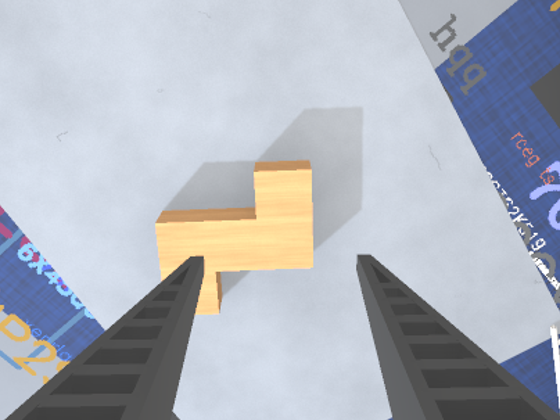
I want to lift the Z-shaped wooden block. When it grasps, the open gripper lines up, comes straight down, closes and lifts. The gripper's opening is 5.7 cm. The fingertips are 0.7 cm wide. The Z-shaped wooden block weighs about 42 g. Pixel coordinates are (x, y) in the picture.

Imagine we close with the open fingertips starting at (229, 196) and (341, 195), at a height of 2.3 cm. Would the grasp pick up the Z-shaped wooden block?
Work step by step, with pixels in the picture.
Way in: clear.
Between the pads: nothing. They close 0.6 cm short of it.
Answer: No.
